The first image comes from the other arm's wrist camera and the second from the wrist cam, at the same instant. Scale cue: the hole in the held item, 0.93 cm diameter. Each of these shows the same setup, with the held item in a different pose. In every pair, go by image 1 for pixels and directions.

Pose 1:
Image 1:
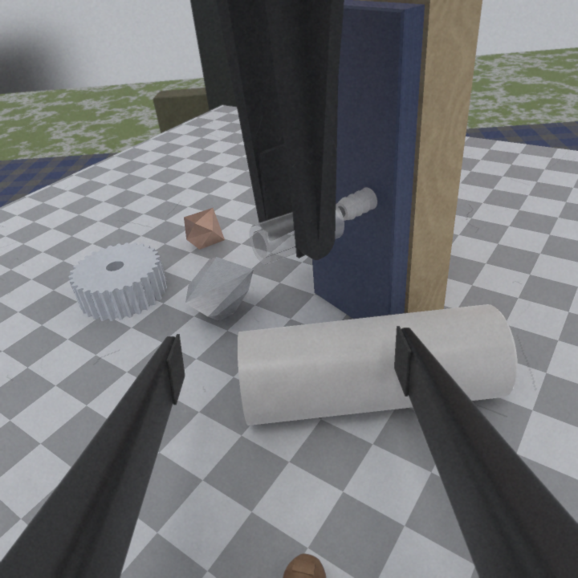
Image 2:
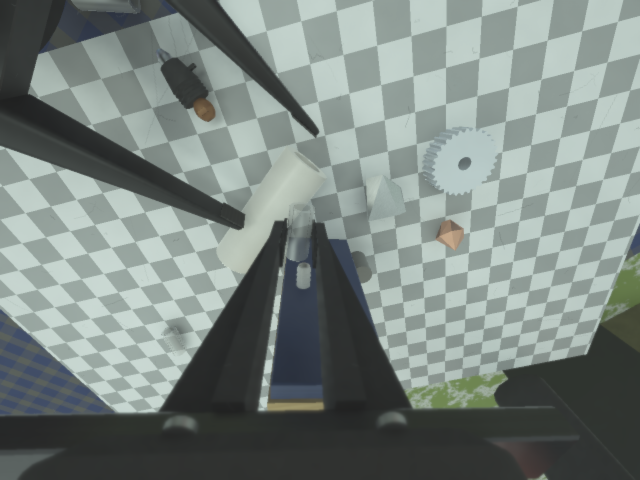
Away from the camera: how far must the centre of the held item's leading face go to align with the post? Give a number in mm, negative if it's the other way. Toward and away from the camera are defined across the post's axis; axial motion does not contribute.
5.3

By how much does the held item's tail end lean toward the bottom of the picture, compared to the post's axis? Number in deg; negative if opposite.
-5

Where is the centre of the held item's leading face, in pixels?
(332, 219)

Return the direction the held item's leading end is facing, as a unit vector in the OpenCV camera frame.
[0.84, -0.33, 0.44]

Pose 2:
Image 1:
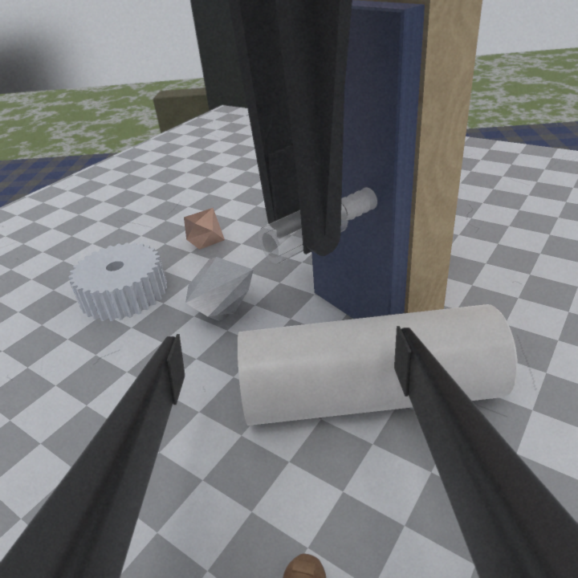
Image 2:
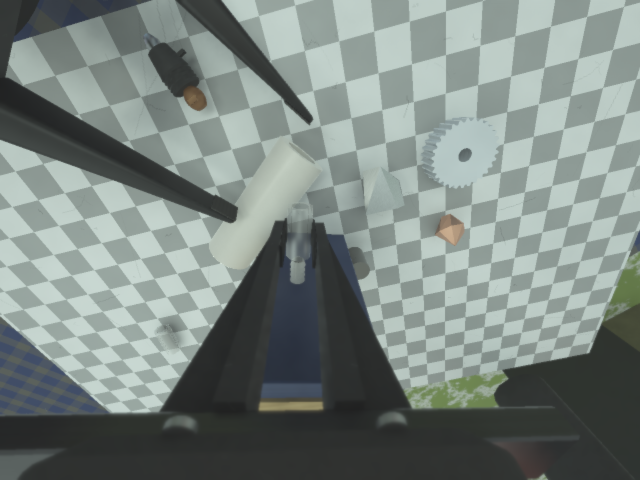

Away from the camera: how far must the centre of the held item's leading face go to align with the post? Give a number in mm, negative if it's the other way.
0.0

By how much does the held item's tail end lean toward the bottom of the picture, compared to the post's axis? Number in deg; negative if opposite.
0

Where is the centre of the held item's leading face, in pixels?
(335, 214)

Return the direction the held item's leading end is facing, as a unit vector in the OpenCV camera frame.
[0.79, -0.41, 0.46]

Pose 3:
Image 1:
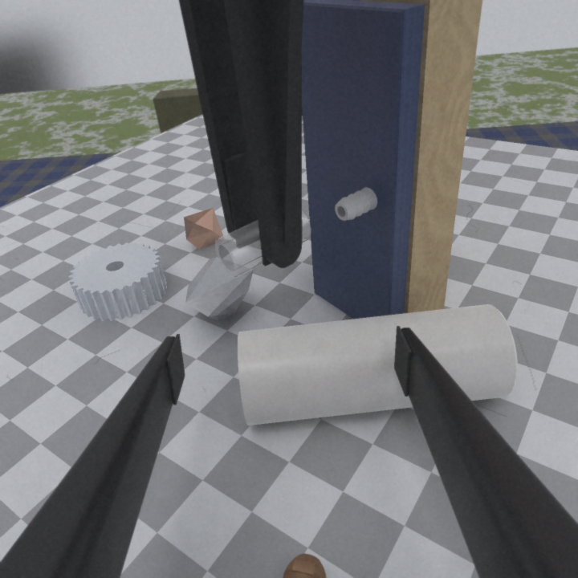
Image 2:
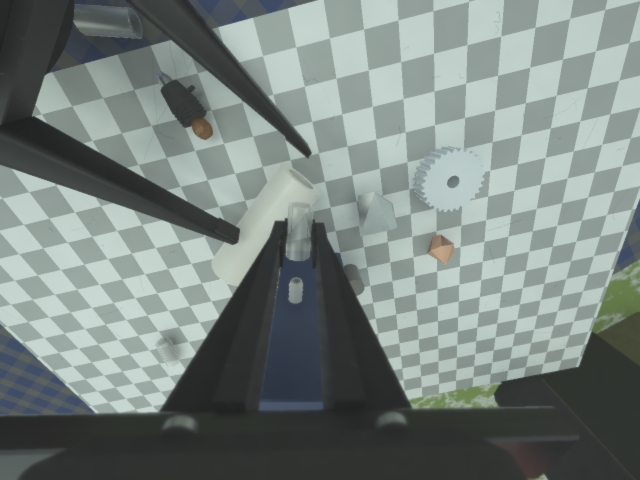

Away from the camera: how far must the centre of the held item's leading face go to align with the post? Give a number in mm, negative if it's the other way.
2.2

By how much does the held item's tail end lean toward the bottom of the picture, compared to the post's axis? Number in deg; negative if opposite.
1

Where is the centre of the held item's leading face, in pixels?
(299, 222)

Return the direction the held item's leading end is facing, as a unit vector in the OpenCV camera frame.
[0.79, -0.43, 0.42]

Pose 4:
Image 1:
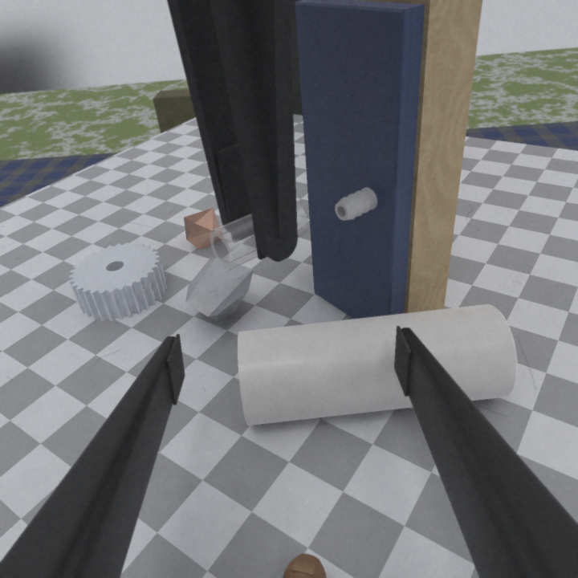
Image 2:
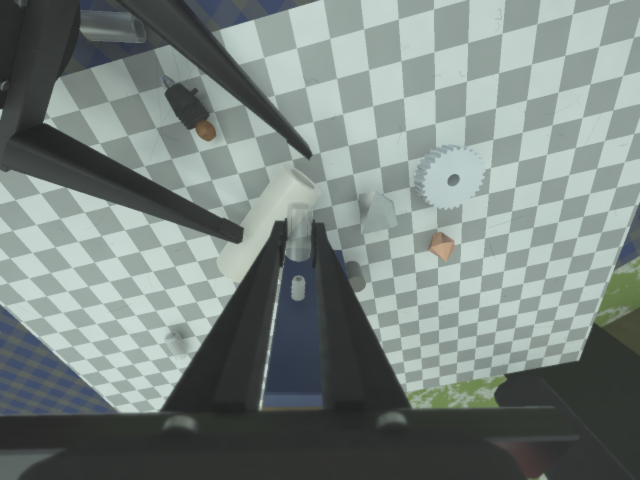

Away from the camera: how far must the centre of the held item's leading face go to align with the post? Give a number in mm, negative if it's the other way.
4.7

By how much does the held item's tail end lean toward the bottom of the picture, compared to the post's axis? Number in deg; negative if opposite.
0

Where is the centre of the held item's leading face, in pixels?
(295, 216)

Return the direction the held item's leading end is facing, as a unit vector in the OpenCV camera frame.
[0.79, -0.41, 0.46]
